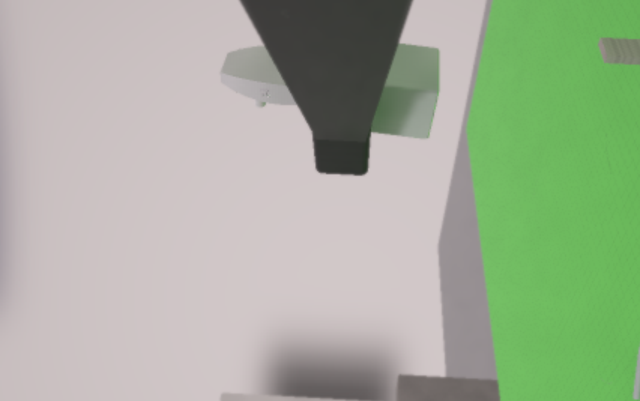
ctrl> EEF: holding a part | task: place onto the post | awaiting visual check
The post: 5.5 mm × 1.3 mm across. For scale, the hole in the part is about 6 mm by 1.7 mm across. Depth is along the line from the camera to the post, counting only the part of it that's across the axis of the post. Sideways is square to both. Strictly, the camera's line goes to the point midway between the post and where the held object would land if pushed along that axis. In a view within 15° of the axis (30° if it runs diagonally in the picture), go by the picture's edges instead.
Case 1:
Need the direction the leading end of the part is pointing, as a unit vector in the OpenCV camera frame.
[0.99, 0.12, 0.01]
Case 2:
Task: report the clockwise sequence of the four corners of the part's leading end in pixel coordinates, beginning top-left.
(439,46), (439,92), (428,141), (429,94)
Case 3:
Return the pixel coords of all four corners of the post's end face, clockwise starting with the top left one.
(600,37), (607,56), (604,63), (597,44)
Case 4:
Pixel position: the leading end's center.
(433,93)
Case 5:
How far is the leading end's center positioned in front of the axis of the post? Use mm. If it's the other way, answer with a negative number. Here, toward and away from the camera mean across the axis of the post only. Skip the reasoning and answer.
-9.1
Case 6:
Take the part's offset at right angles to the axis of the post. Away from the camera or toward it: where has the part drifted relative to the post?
Away from it
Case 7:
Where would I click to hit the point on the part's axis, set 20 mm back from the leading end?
(326,80)
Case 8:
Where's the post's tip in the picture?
(602,50)
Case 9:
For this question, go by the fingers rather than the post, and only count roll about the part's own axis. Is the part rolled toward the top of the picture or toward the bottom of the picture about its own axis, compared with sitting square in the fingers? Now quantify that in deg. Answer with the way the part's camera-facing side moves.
22° up
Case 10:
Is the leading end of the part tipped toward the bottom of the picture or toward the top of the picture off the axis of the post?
down
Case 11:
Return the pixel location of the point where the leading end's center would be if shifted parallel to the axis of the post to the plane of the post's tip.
(575,100)
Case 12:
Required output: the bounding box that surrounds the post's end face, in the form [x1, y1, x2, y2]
[597, 37, 607, 63]
